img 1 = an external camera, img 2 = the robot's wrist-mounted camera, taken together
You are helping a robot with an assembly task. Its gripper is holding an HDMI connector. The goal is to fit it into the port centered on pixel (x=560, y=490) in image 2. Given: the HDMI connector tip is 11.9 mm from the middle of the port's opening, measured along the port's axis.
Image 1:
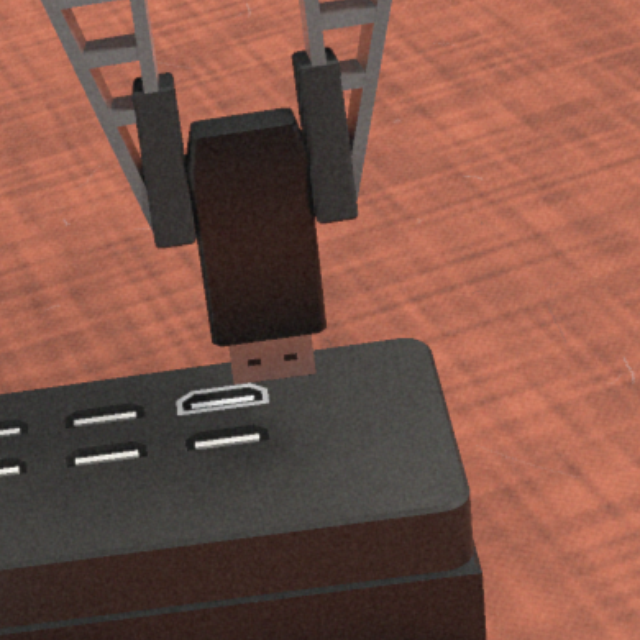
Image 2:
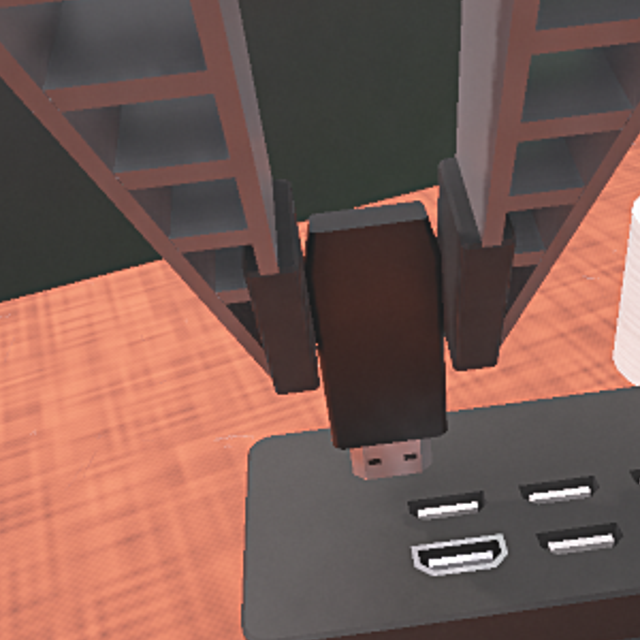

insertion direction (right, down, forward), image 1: [0.17, 0.80, 0.57]
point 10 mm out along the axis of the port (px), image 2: (564, 451)
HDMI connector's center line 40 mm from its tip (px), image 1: (247, 168)
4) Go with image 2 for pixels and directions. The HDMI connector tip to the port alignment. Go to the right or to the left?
right
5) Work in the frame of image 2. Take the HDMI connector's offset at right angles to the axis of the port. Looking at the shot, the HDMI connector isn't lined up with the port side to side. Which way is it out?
Left
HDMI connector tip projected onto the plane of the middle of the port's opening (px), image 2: (397, 513)
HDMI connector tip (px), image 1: (273, 373)
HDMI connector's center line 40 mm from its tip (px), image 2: (372, 269)
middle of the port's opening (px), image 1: (105, 453)
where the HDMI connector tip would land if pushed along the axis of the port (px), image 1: (281, 428)
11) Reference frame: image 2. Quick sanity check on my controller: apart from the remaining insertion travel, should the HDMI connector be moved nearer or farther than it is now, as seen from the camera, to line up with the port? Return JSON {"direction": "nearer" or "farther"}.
{"direction": "farther"}
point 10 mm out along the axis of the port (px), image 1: (96, 407)
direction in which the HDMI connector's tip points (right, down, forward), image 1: [0.17, 0.80, 0.57]
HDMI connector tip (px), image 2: (392, 468)
